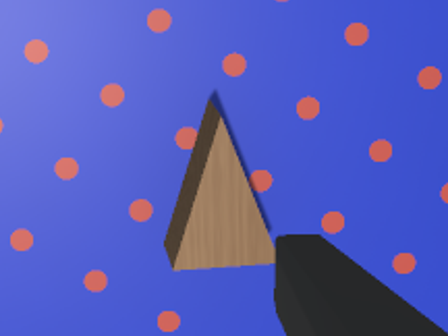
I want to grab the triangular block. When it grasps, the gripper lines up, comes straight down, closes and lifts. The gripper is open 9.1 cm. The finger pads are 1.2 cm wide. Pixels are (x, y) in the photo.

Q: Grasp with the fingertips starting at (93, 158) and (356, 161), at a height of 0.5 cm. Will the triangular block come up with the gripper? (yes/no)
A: yes
